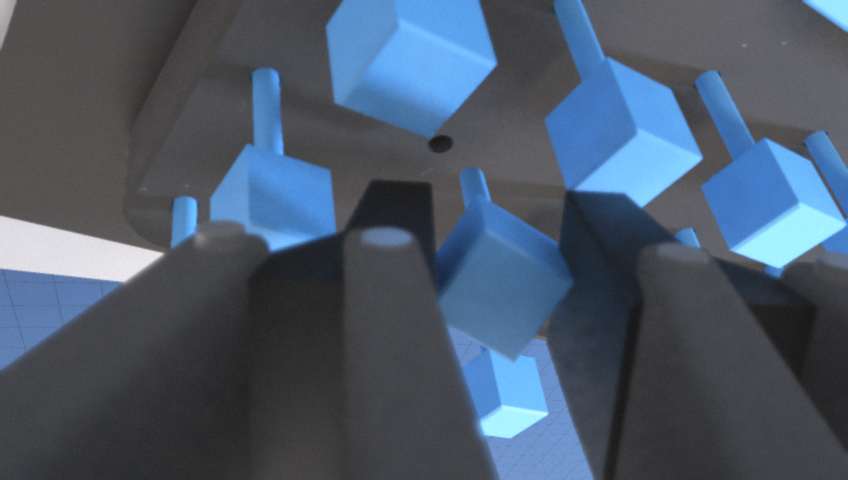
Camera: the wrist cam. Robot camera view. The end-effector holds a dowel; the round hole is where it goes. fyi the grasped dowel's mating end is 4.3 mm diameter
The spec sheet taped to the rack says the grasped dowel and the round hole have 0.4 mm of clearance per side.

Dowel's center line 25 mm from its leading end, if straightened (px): (498, 292)
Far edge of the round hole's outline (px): (442, 152)
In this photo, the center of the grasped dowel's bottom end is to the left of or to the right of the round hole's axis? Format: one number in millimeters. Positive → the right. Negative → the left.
4.3
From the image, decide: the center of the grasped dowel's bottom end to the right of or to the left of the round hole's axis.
Right
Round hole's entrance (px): (440, 144)
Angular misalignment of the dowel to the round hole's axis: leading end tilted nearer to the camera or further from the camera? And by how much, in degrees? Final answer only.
34 degrees further
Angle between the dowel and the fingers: 0 degrees
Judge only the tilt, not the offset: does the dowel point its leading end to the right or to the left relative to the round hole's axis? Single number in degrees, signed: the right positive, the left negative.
1
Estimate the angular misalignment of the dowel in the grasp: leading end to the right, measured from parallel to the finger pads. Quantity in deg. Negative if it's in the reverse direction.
0
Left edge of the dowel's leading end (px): (460, 180)
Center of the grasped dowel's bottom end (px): (471, 177)
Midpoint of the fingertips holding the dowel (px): (491, 267)
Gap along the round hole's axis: 9.5 mm
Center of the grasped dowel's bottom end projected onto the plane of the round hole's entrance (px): (462, 139)
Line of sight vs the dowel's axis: 16 degrees
